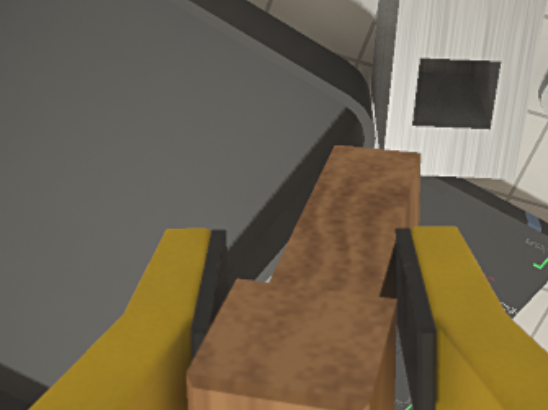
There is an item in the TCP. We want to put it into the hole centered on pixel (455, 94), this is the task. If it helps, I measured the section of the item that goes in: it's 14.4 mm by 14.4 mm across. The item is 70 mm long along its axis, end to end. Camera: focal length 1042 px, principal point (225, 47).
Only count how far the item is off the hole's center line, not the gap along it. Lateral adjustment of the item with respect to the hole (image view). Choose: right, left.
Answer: Right
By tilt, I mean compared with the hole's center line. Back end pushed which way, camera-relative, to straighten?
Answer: Away from the camera.
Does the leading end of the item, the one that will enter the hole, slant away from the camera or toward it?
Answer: away
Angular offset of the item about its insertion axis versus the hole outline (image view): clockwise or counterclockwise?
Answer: counterclockwise
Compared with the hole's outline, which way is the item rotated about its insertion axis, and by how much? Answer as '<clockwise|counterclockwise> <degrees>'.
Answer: counterclockwise 4
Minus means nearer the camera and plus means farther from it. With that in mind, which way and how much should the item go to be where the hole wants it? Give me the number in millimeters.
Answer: +7.0 mm
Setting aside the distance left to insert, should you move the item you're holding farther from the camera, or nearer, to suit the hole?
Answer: Farther
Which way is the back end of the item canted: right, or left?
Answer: It's canted left.
